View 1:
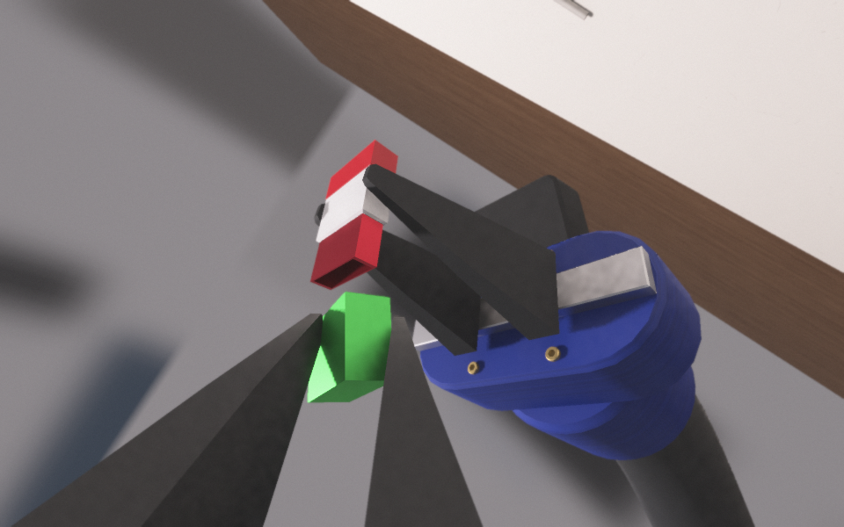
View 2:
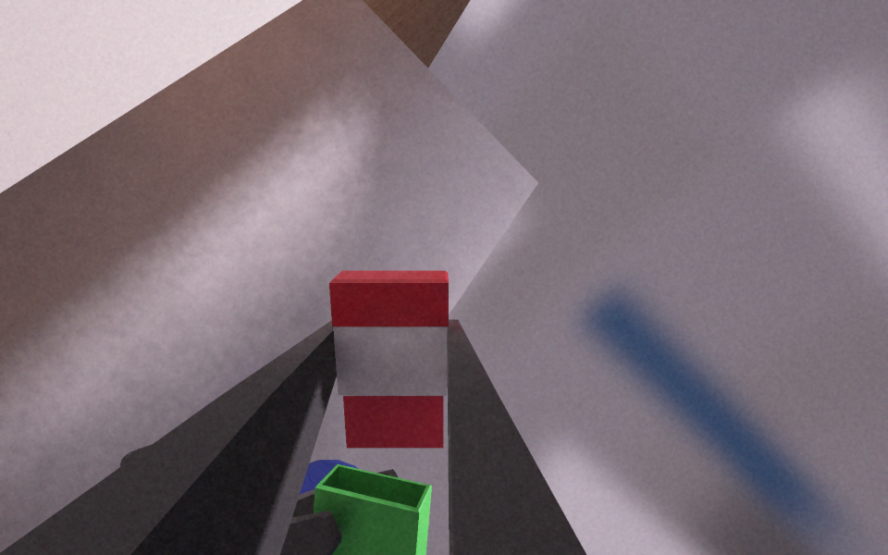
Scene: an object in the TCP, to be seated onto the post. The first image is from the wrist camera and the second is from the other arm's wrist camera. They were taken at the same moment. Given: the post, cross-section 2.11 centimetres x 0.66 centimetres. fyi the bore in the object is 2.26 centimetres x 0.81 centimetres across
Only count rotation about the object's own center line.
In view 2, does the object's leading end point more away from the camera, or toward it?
Toward
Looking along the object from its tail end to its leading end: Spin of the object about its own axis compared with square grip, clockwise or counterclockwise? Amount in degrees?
27 degrees clockwise
